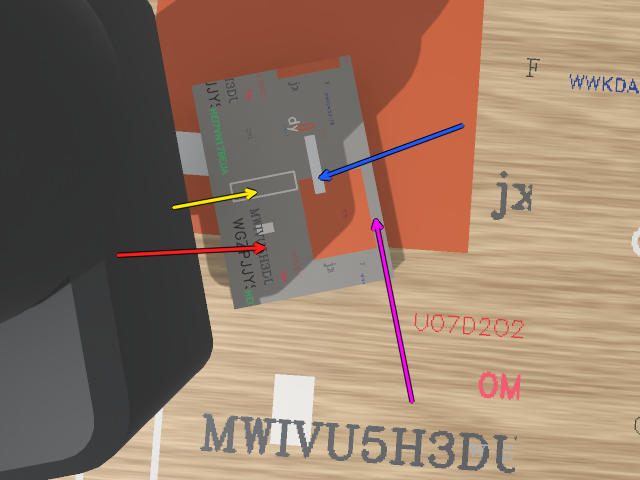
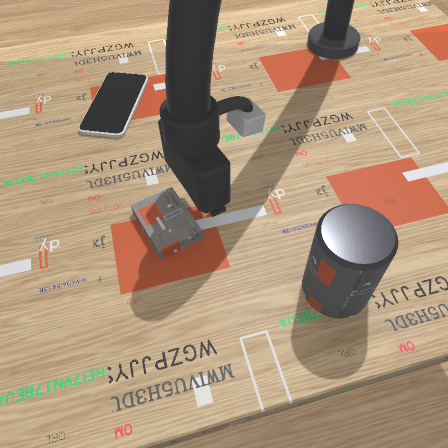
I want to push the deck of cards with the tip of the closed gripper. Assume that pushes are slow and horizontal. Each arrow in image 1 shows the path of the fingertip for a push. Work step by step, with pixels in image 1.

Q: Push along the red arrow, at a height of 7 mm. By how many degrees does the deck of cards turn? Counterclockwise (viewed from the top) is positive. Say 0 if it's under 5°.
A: Center of mass: (293, 184)
Path: (118, 255) to (263, 247)
Looking along the push, its line passes 23 mm right of the center of mass.
Pushing on the right turns it counterclockwise.
Answer: 15
